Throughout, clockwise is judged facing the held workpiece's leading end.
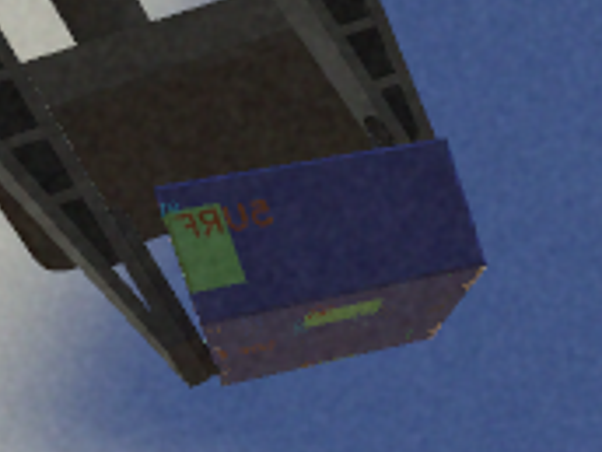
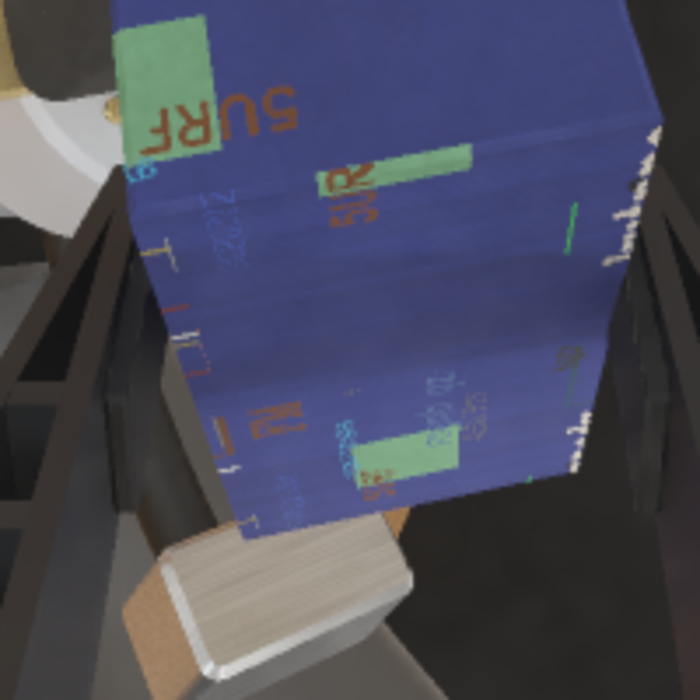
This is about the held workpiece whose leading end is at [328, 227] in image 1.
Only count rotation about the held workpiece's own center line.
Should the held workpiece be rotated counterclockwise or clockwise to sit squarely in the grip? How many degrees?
Counterclockwise, 11°
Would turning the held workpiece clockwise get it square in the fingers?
No
